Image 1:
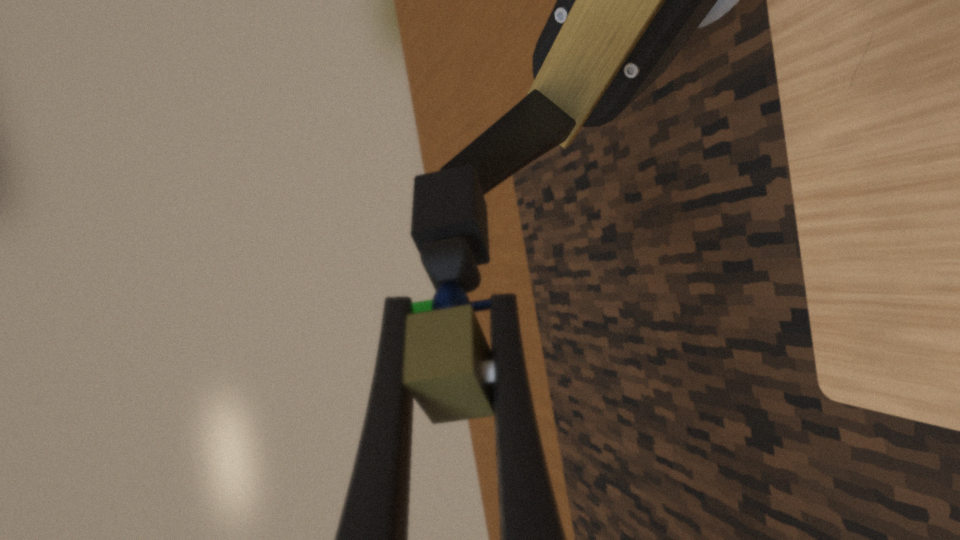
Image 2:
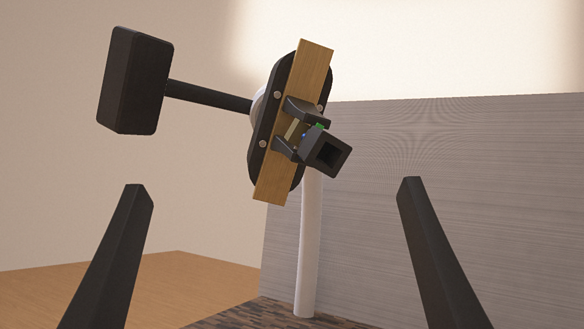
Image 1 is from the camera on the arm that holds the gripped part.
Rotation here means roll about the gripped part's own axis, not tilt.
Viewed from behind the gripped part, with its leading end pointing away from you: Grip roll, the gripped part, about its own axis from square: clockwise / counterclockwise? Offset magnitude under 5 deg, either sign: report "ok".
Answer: counterclockwise
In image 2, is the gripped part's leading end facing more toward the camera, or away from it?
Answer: toward
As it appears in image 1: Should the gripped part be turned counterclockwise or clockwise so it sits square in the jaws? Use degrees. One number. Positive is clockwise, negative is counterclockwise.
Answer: 13
